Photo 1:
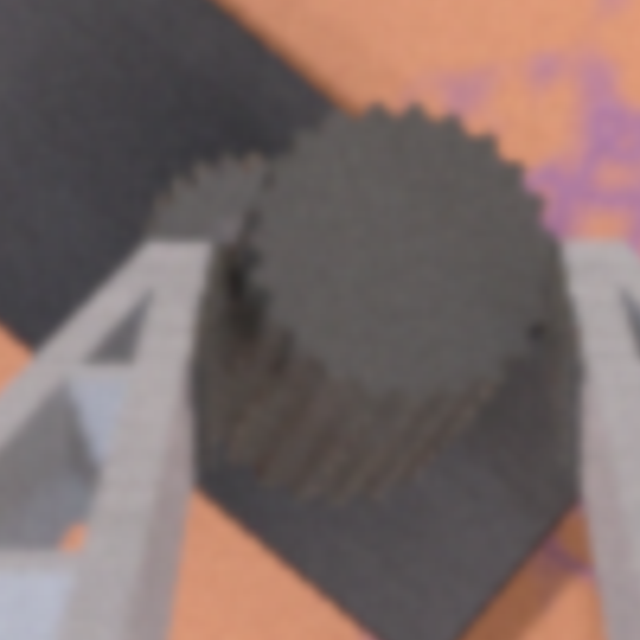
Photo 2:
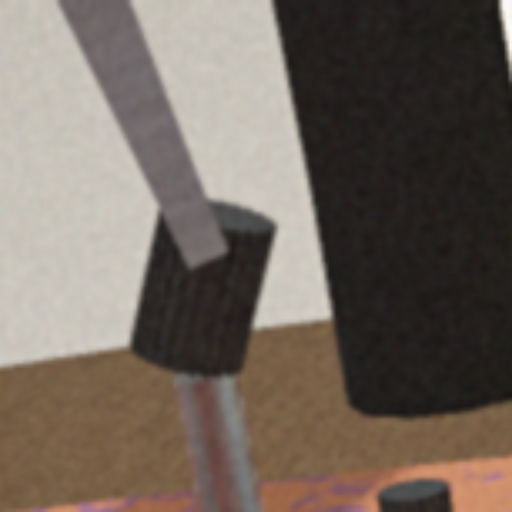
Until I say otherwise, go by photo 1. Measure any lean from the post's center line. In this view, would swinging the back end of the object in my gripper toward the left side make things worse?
No
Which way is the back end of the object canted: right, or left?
It's canted right.
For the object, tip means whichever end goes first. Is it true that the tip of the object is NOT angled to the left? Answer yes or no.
no
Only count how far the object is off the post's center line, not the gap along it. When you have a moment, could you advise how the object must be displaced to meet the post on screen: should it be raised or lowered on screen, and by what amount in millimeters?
Raised, 2.1 mm
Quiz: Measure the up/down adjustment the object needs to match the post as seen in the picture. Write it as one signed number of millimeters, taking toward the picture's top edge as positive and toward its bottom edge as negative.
+2.1 mm
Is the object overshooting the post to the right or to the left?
right
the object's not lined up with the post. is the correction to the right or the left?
to the left
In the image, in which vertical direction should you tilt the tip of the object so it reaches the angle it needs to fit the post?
Up
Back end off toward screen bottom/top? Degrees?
Toward screen top, 22°
